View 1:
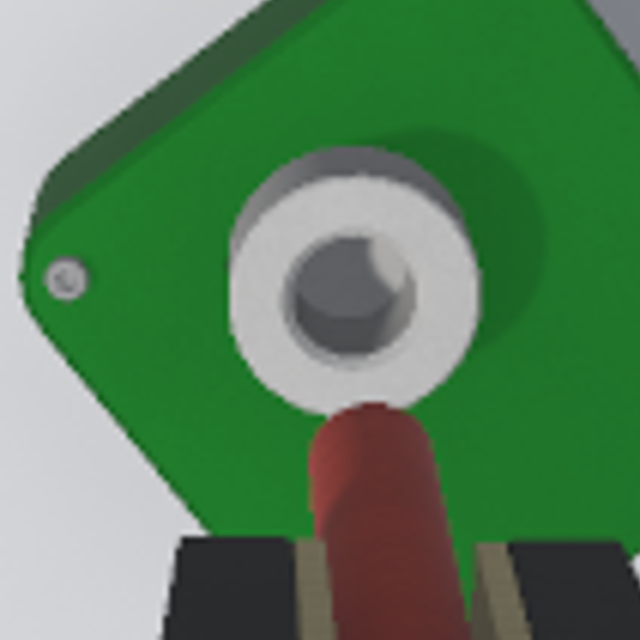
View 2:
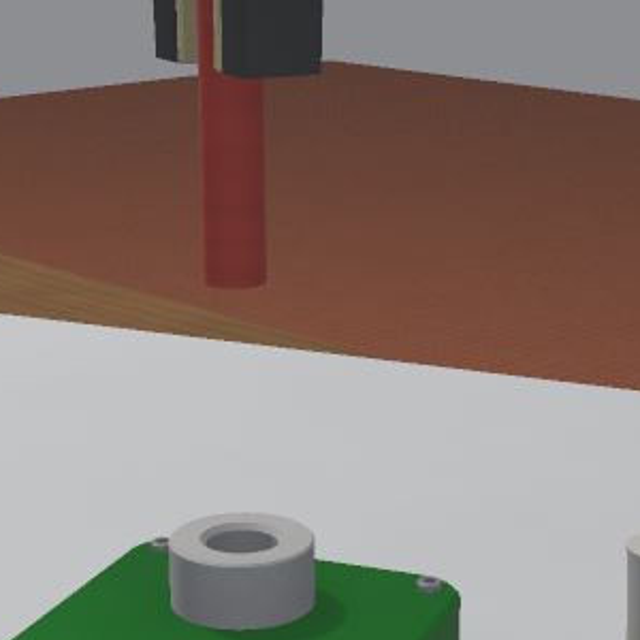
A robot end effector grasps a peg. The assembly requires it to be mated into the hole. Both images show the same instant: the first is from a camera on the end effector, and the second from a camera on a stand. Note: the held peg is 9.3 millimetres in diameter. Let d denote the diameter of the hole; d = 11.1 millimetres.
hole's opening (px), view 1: x=355, y=300
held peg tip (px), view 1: x=371, y=461
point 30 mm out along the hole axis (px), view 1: x=374, y=417
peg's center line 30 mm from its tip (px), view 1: x=396, y=631
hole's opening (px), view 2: x=241, y=537
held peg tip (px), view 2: x=235, y=281
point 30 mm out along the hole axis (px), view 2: x=238, y=348
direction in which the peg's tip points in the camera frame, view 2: [-0.01, 0.94, 0.35]
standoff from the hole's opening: 40 mm
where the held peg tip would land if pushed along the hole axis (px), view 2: x=240, y=535
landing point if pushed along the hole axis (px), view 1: x=346, y=299
